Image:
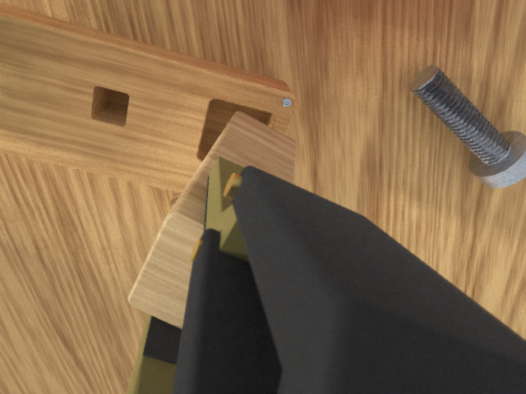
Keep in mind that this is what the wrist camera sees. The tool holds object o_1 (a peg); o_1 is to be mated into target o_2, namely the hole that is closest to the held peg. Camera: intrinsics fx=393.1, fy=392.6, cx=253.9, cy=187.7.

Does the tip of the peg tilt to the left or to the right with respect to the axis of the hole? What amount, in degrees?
right, 8°
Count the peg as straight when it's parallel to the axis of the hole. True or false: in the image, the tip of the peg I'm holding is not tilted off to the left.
True
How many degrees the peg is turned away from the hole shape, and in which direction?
12° clockwise
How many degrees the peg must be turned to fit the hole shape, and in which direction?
12° counterclockwise
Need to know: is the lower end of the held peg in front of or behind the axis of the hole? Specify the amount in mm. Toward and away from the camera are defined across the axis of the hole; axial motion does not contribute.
behind, 2.6 mm
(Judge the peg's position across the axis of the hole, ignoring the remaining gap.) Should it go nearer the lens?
Yes
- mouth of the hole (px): (235, 137)
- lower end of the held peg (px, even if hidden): (252, 153)
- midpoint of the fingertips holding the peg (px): (216, 237)
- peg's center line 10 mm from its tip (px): (249, 160)
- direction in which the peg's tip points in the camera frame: [0.11, -0.41, 0.90]
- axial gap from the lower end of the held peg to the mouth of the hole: 20.9 mm
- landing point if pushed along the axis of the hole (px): (251, 141)
